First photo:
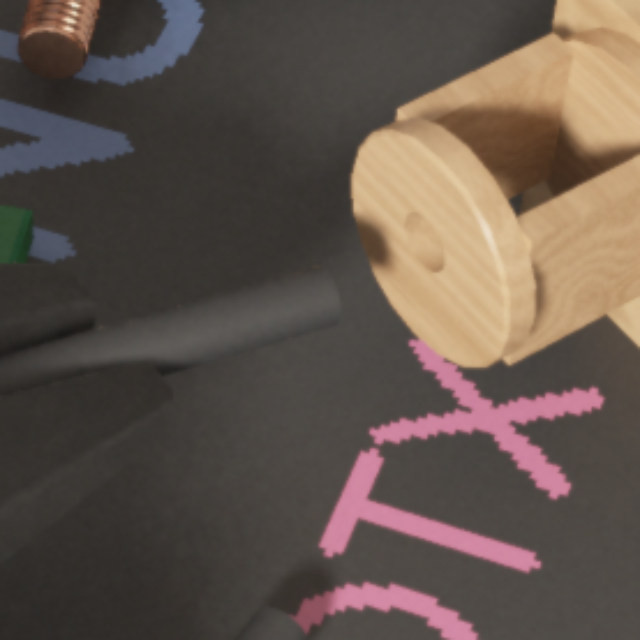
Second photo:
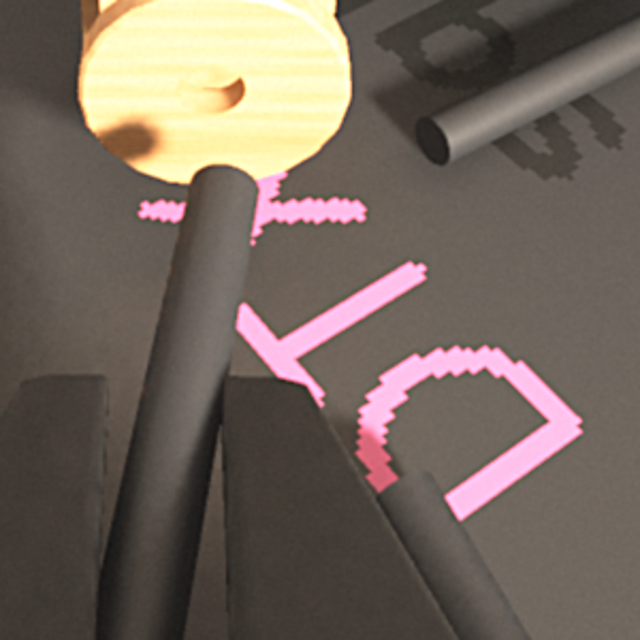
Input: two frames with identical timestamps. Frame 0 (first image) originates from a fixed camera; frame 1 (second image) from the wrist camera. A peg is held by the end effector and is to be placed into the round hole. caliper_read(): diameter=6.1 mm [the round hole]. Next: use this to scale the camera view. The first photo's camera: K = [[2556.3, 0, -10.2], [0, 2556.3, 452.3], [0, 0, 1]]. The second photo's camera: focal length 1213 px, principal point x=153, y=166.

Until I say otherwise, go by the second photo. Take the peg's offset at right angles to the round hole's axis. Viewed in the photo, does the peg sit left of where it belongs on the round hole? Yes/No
No
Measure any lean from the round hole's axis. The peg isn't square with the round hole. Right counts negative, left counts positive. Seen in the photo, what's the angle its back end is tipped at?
10°
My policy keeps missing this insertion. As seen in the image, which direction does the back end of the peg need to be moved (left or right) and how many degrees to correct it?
Right, 10 degrees
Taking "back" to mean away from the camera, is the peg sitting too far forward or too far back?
too far forward
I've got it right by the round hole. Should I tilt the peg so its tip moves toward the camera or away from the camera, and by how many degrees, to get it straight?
Tip toward the camera, 4°
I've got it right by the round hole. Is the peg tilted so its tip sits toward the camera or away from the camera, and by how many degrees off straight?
Tip away from the camera, 4°
